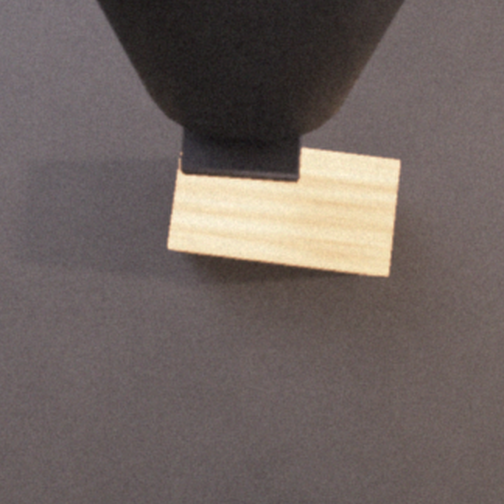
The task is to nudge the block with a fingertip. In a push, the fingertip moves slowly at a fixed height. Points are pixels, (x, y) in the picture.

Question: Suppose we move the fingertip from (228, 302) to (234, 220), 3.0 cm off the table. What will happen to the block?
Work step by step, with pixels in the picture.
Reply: In the picture, it goes mostly up.
The center of mass is at (280, 210).
The push's line passes left of the center of mass.
Pushing up, left of the center of mass, turns it clockwise.
Answer: It slides, and turns clockwise by about 25° (seen from above).
